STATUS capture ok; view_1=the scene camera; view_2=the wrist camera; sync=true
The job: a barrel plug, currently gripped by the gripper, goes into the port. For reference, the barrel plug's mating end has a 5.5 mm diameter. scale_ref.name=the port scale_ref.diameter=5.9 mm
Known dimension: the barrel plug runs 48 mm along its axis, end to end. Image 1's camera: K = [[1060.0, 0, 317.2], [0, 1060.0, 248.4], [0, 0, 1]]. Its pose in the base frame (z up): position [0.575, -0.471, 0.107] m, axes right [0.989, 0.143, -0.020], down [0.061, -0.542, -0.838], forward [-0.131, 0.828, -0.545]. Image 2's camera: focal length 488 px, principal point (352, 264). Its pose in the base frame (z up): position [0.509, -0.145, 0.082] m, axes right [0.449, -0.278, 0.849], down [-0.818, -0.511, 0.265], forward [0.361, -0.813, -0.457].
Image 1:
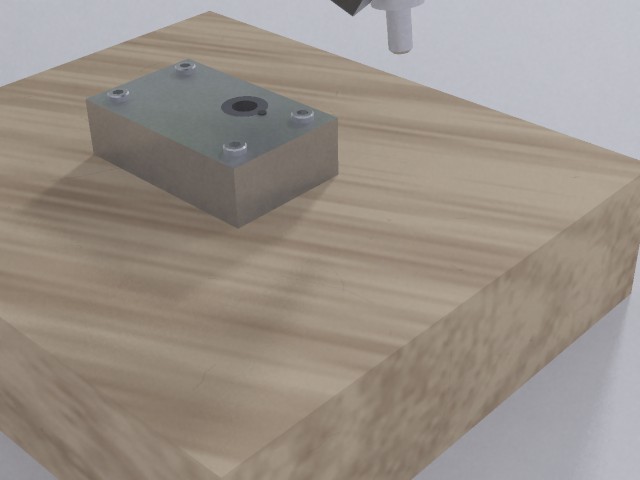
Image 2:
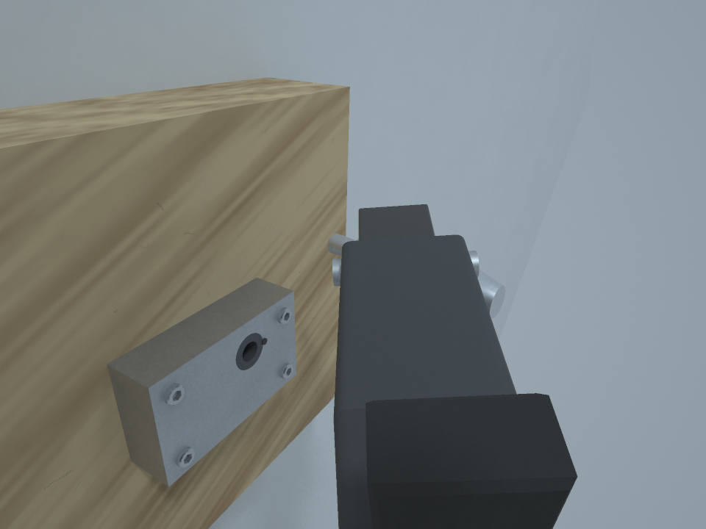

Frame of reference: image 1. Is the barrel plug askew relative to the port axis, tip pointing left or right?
Right
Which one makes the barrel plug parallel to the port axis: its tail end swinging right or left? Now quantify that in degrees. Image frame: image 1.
5 deg right
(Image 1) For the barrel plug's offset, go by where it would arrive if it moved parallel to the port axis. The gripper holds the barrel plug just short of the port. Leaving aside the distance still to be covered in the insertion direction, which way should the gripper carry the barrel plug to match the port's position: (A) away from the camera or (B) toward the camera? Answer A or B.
B
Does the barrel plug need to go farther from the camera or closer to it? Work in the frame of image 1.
Closer to the camera, by 3.4 mm.
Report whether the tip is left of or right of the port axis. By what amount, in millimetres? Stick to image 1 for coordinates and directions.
35.4 mm right
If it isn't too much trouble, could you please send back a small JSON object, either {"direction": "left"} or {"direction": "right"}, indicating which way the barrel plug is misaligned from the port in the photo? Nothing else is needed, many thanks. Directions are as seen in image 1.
{"direction": "right"}
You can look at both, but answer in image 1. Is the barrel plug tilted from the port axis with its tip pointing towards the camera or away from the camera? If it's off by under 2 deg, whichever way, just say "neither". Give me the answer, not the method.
Towards
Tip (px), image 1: (401, 51)
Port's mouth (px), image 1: (244, 106)
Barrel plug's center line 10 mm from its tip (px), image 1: (398, 7)
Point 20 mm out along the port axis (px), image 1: (239, 22)
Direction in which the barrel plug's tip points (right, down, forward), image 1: [0.10, 0.88, 0.46]
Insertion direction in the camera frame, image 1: [0.02, 0.84, 0.55]
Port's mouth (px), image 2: (249, 351)
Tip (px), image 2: (332, 242)
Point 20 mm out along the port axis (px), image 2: (309, 378)
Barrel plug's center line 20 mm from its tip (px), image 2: (392, 264)
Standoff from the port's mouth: 11.0 mm
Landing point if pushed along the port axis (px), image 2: (300, 233)
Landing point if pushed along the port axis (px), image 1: (399, 96)
